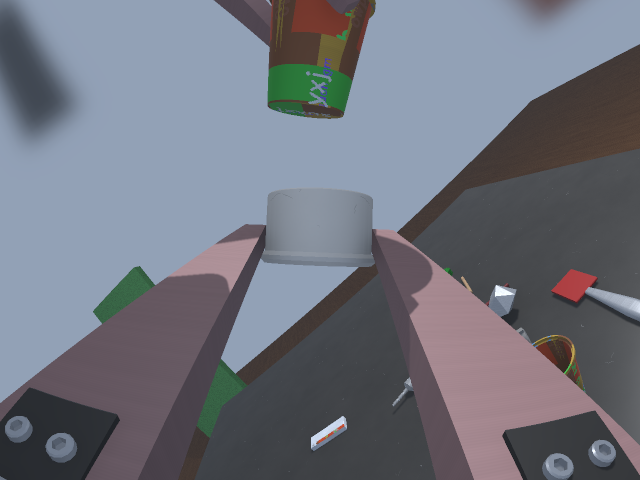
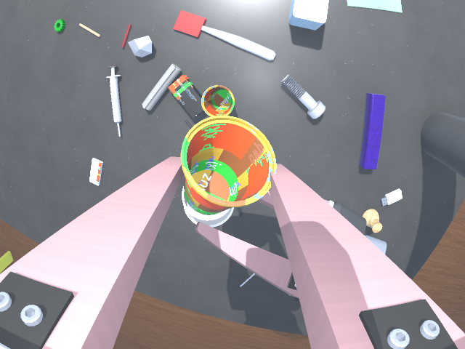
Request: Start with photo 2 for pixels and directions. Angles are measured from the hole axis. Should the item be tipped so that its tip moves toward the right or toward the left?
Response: Its tip should move toward the right.

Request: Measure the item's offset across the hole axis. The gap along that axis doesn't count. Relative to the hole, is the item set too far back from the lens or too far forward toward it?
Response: Too far forward toward the lens, 8 mm.
